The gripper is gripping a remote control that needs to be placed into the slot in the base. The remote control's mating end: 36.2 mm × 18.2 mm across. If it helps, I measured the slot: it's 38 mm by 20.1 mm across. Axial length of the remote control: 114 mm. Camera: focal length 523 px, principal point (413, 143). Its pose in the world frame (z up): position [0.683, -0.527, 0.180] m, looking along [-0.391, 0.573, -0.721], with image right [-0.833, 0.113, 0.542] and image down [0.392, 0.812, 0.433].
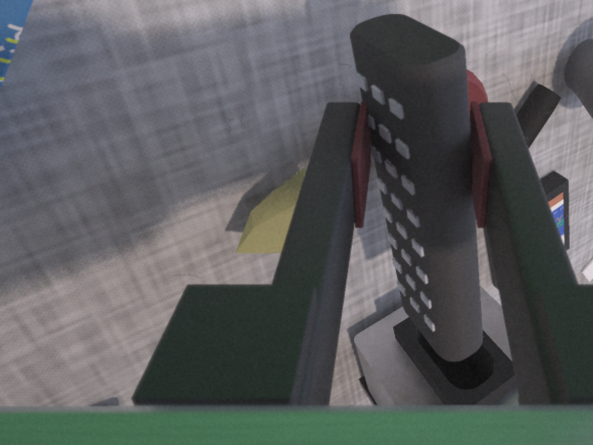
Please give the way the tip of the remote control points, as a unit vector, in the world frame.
[0.00, 1.00, 0.00]
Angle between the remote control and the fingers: 86°

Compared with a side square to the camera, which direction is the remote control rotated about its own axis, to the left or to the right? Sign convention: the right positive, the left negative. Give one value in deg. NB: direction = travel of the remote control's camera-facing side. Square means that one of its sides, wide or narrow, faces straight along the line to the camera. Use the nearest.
+28
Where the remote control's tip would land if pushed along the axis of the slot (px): (446, 361)

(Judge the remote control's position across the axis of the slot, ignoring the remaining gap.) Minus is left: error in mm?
-3 mm

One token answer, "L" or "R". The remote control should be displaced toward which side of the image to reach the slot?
R

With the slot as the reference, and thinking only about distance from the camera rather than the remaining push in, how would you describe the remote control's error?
Closer to the camera than the target

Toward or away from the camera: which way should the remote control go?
Away from the camera

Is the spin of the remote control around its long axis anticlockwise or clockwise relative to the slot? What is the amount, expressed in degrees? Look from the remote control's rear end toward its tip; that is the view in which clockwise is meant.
1° clockwise
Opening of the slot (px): (453, 347)
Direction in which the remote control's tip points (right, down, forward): [0.11, 0.81, 0.57]

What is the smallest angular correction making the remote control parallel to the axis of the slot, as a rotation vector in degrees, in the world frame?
[0, 0, 0]

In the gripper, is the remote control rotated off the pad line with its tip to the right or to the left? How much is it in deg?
7° right

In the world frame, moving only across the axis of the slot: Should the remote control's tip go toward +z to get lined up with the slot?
No

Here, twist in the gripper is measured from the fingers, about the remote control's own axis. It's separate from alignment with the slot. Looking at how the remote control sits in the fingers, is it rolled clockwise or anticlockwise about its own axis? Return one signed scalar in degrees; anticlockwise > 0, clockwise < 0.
+32

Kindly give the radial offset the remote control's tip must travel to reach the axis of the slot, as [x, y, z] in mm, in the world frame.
[-5.9, 0.0, -3.5]

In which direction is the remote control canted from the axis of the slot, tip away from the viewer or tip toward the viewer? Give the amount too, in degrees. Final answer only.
0°
